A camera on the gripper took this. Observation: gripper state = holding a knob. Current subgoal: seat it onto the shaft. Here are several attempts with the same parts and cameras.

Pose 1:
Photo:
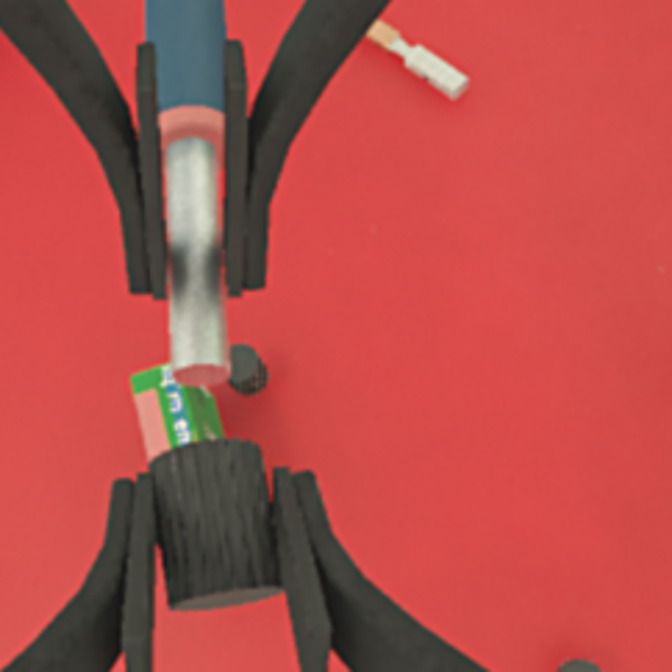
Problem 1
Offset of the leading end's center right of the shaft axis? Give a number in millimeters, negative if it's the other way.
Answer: 0
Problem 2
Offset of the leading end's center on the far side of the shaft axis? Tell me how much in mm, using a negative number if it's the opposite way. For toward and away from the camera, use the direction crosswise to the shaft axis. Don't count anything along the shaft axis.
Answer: 4
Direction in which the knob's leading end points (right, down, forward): [-0.16, -0.90, 0.41]

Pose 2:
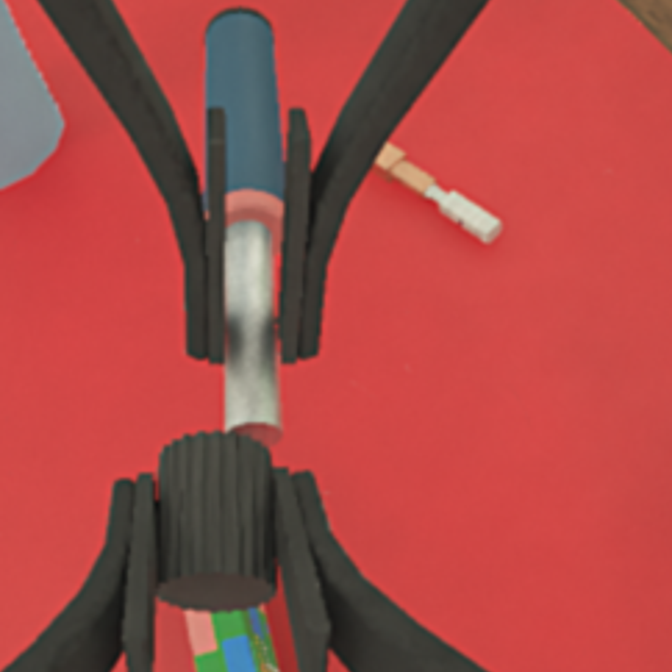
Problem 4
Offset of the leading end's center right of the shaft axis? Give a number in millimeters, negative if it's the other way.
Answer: -6
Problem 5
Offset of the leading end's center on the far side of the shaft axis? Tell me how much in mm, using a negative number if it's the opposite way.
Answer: 0
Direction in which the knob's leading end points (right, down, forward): [-0.01, -0.81, 0.59]

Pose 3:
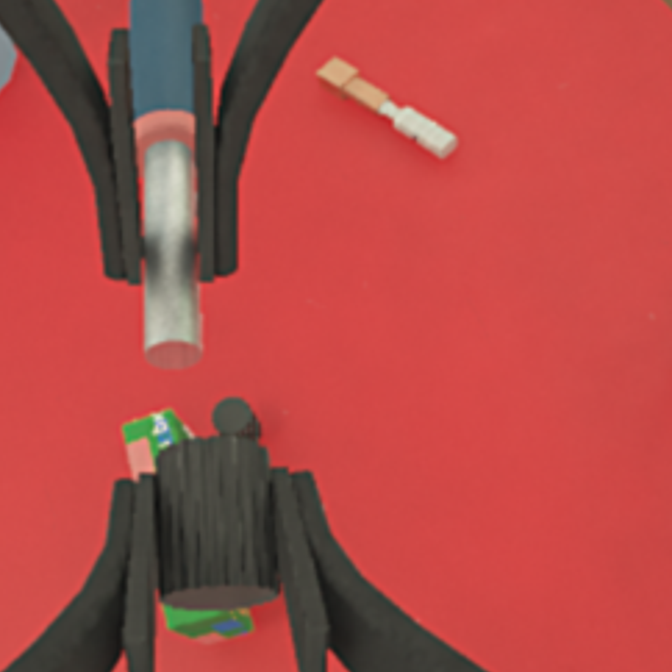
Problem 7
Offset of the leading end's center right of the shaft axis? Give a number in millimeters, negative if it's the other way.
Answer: 5
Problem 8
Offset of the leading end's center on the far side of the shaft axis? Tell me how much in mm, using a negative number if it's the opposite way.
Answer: 5
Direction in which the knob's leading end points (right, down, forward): [-0.05, -0.88, 0.48]

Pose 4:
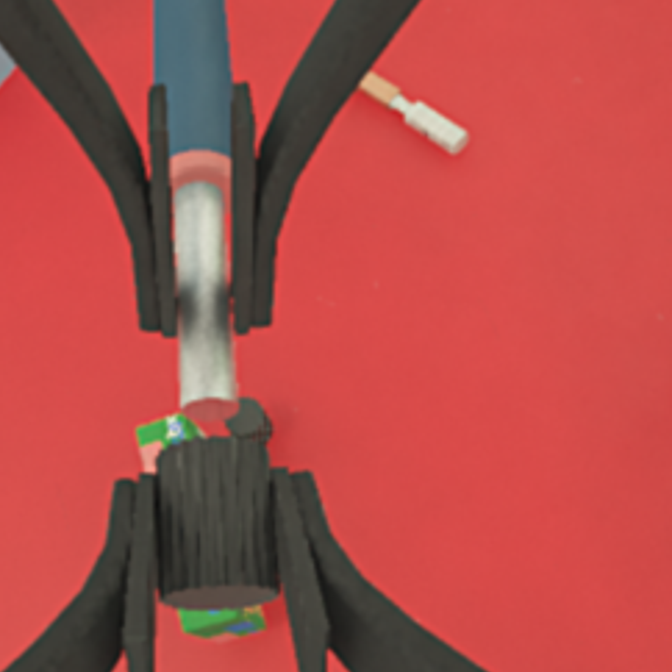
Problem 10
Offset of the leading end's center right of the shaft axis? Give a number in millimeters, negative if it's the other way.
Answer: 0
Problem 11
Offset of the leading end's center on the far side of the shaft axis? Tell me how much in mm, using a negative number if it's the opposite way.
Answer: 0
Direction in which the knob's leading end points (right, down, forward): [-0.05, -0.88, 0.48]

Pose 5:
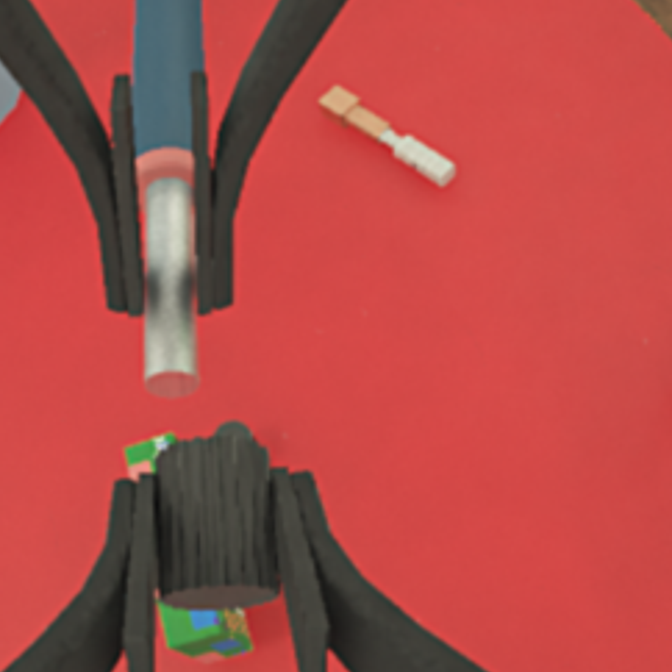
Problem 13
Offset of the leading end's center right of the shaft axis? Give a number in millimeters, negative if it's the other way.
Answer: 6
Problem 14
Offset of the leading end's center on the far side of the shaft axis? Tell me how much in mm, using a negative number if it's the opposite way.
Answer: -3
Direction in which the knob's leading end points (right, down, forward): [-0.05, -0.88, 0.48]

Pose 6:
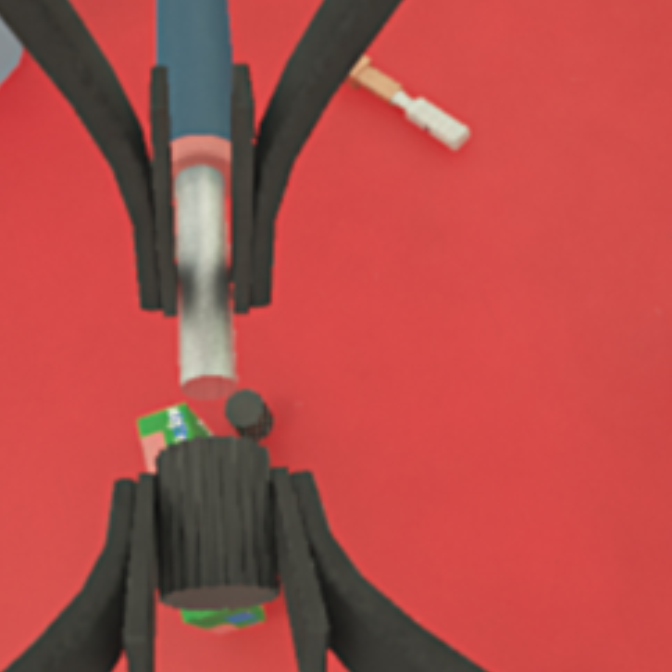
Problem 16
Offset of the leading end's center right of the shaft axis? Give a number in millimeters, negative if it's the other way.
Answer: 0
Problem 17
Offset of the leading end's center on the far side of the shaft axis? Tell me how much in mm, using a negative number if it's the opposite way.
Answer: 0
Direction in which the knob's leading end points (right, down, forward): [-0.05, -0.88, 0.48]

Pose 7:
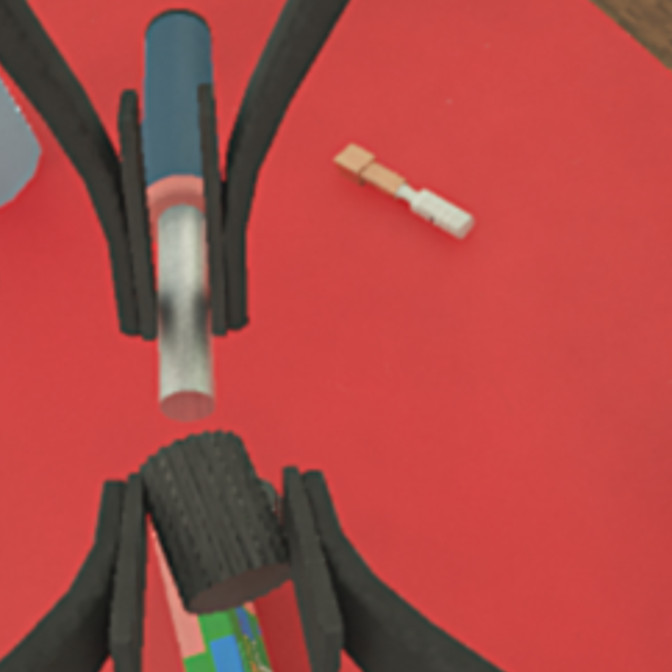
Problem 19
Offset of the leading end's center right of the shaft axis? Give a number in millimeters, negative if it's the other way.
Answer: 0
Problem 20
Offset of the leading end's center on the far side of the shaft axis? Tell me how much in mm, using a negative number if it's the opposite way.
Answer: 0
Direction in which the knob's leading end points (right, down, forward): [-0.35, -0.79, 0.51]

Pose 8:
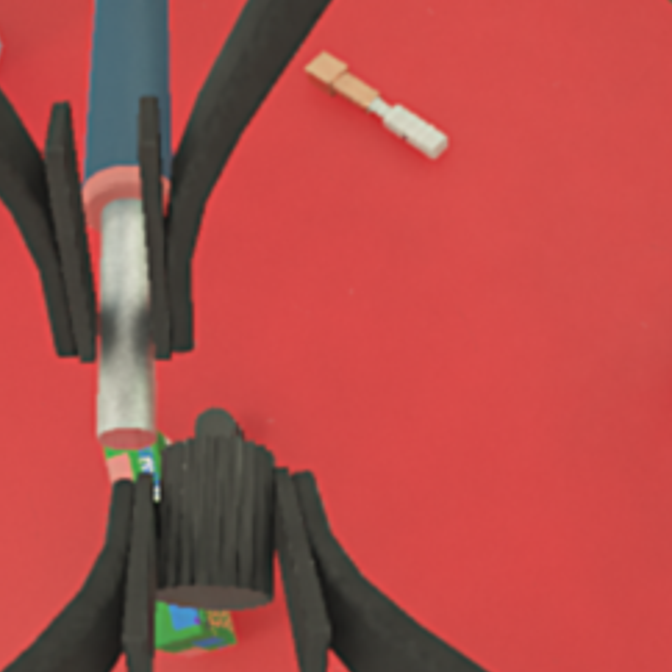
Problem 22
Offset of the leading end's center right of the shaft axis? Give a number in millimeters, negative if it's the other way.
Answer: 13
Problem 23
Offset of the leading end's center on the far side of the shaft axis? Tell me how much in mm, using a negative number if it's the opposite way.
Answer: 3
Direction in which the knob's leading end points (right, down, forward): [0.04, -0.88, 0.48]
